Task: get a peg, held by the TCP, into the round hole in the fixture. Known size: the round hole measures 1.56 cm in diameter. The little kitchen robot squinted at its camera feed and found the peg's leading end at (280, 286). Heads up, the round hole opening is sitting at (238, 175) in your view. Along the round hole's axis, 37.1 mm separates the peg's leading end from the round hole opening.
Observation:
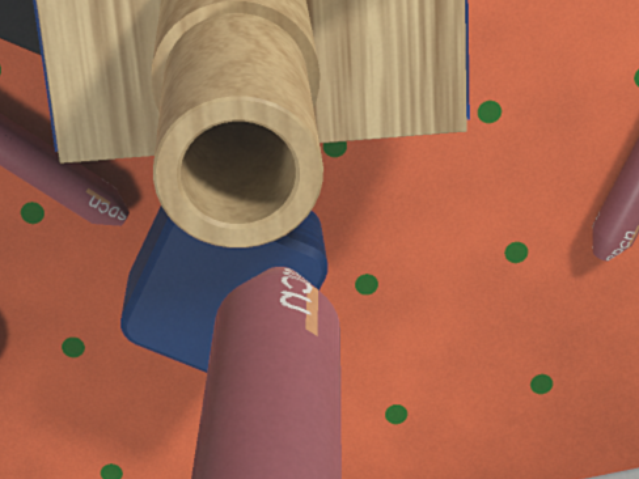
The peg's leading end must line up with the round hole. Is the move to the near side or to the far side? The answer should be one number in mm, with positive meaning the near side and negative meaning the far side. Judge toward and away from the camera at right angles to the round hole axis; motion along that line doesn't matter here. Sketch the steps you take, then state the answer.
Leading end at (280, 286), round hole at (238, 175)
Gap along the axis ≈ 37.1 mm
Pushed straight in, it lands at (267, 130)
Its miss has a component of 43.5 px to the near side
Scale that way ≈ 6.72 px/mm
Offset = 43.5 / 6.72 = 6.5 mm
So: -6.5
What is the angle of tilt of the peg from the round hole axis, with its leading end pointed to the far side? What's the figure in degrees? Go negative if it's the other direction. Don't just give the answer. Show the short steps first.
Leading end at (280, 286)
20 mm back along its center line: (271, 416)
If it were straight, that would be at (291, 413)
The difference has a component of 2.4 px to the far side
At about 9.3 px/mm, that's 2.4 / 9.3 = 0.3 mm
Its rear end leans asin(0.3 / 20) = 1° that way, so its leading end points to the near side
So: -1
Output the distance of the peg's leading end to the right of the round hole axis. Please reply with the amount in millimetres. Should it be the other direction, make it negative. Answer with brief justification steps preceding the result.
Leading end at (280, 286), round hole at (238, 175)
Gap along the axis ≈ 37.1 mm
Pushed straight in, it lands at (267, 130)
Its miss has a component of 31.6 px right
Scale that way ≈ 7.49 px/mm
Offset = 31.6 / 7.49 = 4.2 mm
So: +4.2
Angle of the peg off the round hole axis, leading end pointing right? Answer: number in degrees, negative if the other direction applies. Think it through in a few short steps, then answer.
Leading end at (280, 286)
20 mm back along its center line: (271, 416)
If it were straight, that would be at (291, 413)
The difference has a component of 20.0 px left
At about 11.33 px/mm, that's 20.0 / 11.33 = 1.8 mm
Its rear end leans asin(1.8 / 20) = 5° that way, so its leading end points right
So: +5
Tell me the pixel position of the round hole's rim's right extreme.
(296, 172)
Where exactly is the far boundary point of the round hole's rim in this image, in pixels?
(241, 225)
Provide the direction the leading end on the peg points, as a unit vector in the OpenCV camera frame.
[0.08, -0.36, 0.93]
